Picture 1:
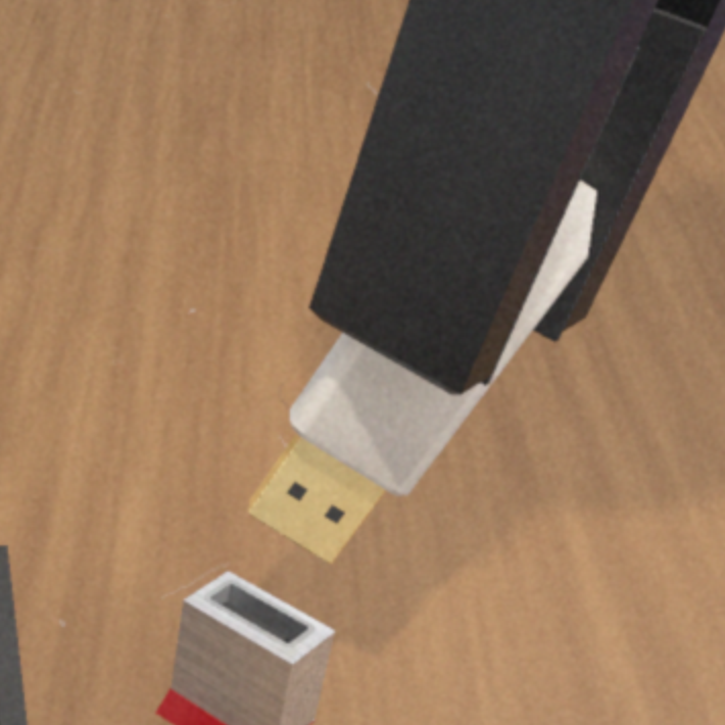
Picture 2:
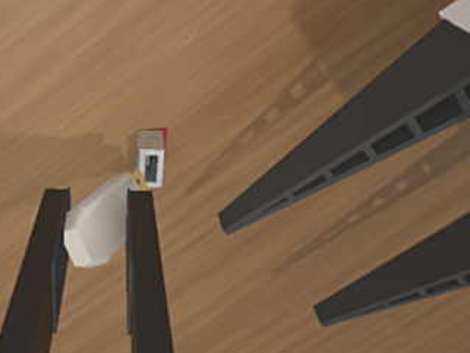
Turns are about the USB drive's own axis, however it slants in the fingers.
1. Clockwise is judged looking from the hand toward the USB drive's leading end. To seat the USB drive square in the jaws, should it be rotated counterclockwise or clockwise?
Clockwise
